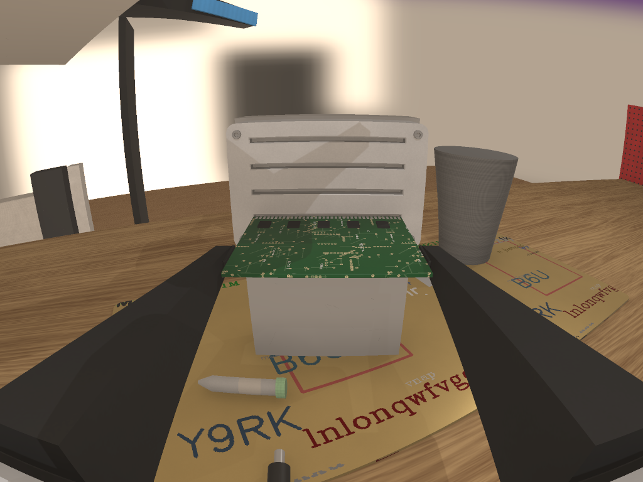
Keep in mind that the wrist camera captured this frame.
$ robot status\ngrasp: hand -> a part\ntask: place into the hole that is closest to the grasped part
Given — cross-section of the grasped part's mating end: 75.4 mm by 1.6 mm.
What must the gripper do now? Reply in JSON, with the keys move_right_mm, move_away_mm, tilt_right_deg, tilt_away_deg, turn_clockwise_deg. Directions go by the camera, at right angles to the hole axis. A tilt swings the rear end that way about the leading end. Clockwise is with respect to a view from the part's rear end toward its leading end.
{"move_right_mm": 0.1, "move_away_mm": 0.0, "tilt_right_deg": 0, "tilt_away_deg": 0, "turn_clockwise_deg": 0}
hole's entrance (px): (327, 216)
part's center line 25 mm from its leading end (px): (327, 235)
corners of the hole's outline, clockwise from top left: (255, 215), (399, 215), (399, 219), (255, 219)
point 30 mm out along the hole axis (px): (327, 238)
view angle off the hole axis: 18°
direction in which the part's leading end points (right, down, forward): [0.00, -0.38, 0.92]
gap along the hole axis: 1 mm
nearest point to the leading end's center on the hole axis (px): (327, 217)
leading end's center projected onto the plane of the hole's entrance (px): (327, 216)
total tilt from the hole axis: 1°
